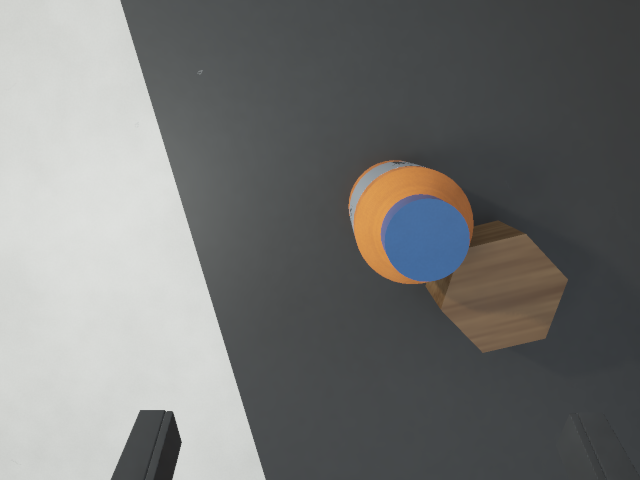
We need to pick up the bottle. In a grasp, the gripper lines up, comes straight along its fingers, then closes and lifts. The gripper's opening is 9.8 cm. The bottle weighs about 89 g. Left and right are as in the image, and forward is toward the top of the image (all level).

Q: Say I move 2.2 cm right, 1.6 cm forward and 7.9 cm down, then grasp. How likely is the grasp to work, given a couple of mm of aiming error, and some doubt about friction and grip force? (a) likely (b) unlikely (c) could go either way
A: b
